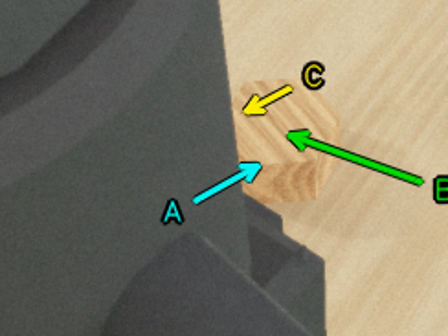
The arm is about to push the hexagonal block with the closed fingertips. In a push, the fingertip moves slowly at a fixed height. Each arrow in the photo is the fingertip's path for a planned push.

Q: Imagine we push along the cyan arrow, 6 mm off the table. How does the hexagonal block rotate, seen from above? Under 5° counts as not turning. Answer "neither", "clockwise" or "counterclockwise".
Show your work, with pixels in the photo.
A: The push goes from (195, 200) to (257, 166).
In the photo, it goes mostly right.
The center of mass is at (280, 140). Projected to the push's height, it's at (281, 152).
The push's line passes through the center of mass.
Pushing right, through the center of mass, slides it with almost no turn.
Answer: neither
